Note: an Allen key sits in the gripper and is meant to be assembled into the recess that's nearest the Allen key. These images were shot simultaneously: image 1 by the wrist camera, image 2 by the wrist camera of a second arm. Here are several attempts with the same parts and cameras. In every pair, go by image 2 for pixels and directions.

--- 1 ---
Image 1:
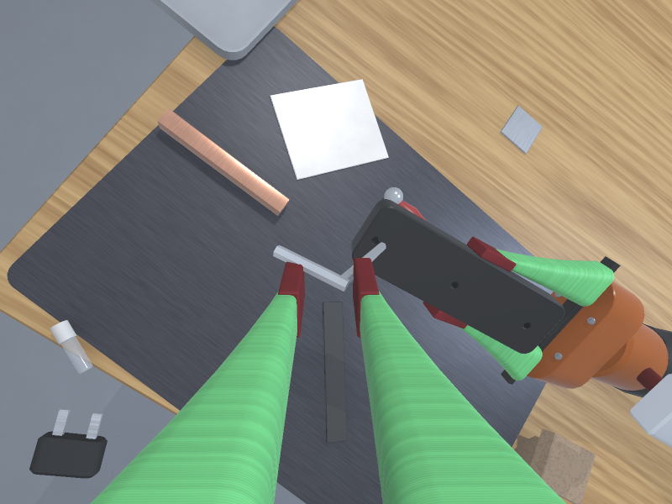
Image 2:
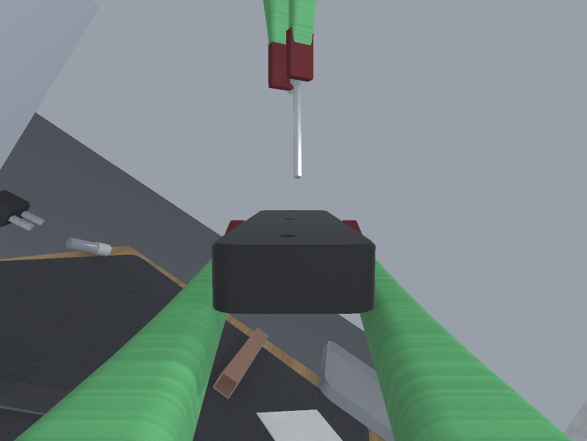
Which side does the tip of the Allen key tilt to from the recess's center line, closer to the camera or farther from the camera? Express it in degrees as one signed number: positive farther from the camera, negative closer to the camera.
-21

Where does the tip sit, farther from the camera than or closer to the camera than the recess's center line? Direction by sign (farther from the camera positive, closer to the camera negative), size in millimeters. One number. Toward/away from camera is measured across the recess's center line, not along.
1.0

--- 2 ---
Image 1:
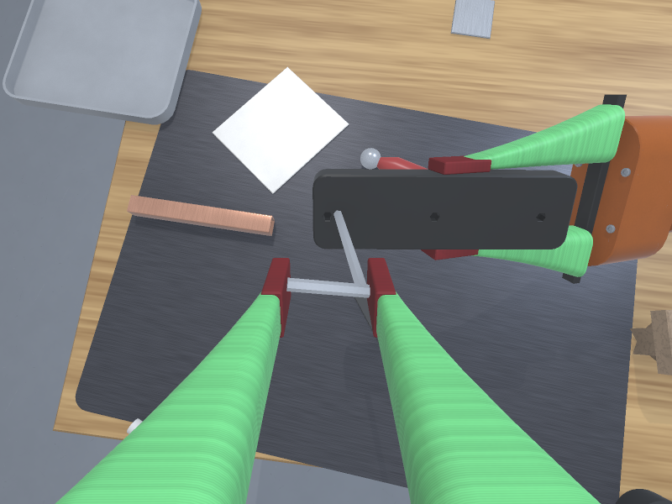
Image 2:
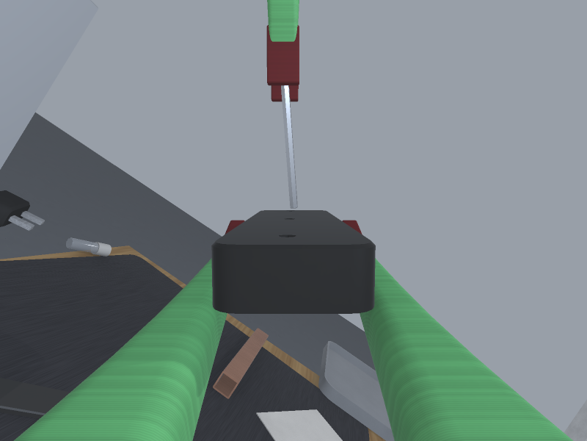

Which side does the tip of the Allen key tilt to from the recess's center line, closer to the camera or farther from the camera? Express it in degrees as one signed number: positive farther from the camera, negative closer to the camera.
6

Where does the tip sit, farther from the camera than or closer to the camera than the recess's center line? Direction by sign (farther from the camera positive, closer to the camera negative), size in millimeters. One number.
-5.3

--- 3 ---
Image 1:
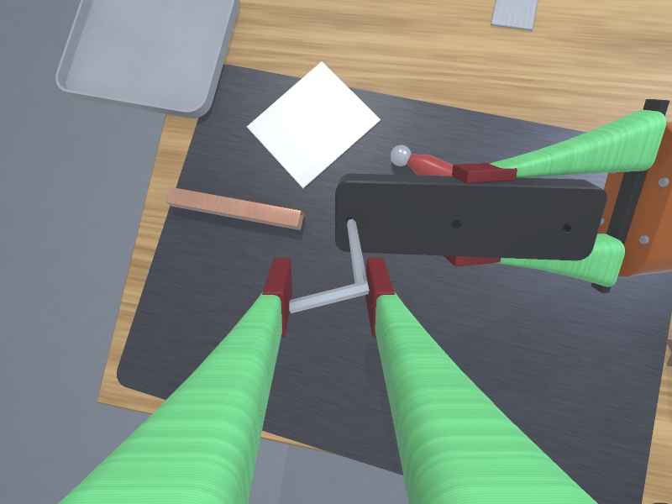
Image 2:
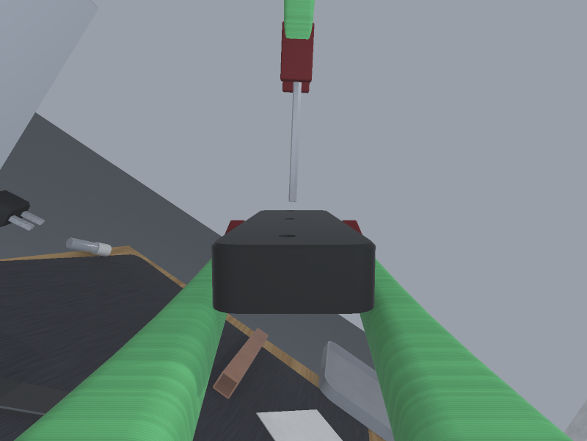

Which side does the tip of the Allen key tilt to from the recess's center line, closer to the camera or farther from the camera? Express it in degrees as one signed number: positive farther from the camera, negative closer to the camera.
5

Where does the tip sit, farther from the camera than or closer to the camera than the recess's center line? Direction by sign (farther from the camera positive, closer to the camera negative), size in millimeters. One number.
-1.3

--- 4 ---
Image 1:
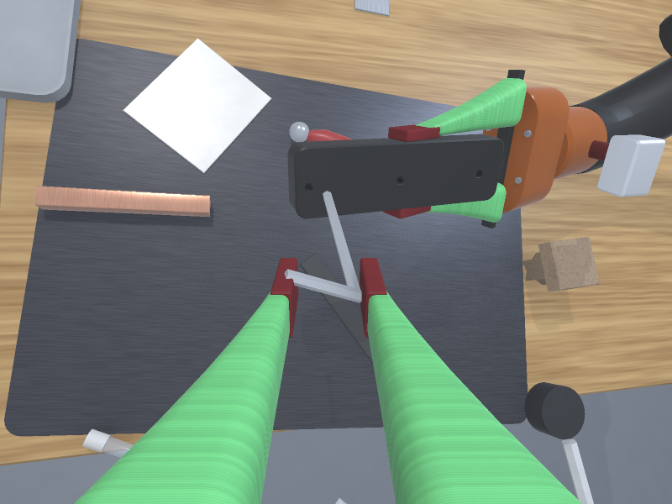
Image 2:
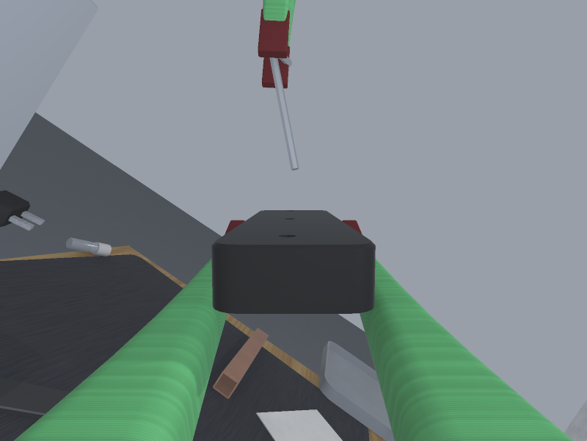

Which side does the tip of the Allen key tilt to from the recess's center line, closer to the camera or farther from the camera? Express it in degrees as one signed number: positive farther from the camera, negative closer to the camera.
-10

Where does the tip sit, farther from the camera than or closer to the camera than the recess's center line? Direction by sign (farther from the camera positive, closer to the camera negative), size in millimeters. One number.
-2.6

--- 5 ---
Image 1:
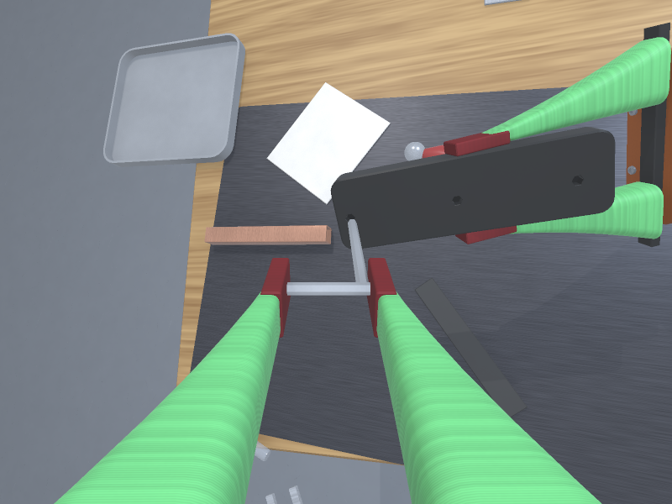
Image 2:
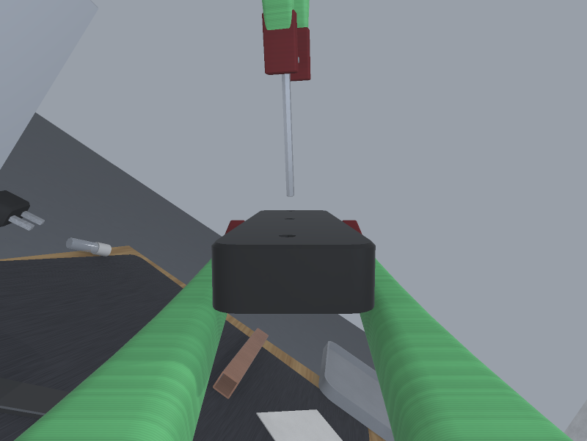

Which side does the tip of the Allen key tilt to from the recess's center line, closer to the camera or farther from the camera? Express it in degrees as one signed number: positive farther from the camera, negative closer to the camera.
10

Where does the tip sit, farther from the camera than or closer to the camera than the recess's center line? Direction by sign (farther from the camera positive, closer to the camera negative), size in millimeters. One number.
-2.2

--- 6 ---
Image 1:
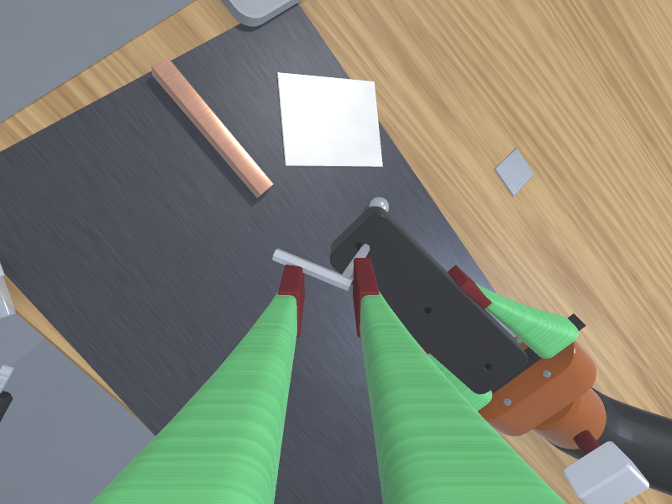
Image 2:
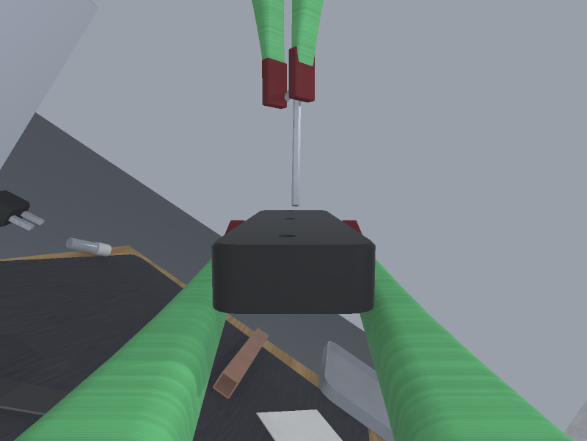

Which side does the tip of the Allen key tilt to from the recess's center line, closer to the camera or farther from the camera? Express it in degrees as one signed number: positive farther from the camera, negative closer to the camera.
-16

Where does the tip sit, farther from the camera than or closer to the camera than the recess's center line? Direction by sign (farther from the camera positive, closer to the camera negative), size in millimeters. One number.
-2.2
